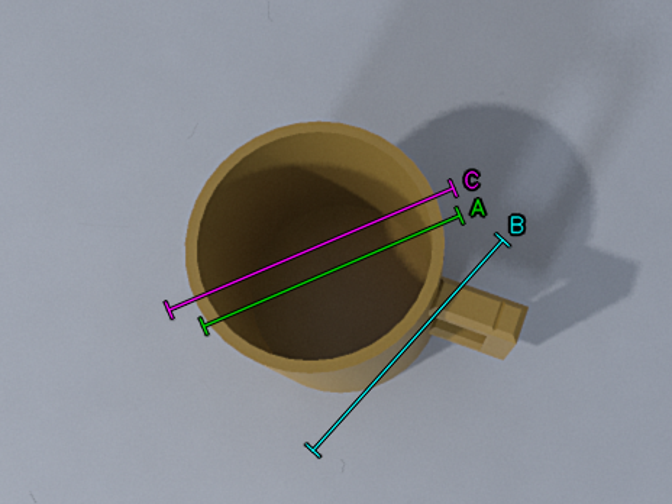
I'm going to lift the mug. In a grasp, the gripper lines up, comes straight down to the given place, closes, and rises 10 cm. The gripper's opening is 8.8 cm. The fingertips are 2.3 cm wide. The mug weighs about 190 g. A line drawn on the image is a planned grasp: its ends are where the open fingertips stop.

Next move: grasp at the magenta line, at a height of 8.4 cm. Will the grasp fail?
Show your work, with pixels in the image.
Open fingertips: (168, 310) and (453, 188)
Way in: clear.
Between the pads: nothing. They close 0.3 cm short of it.
Answer: Yes.
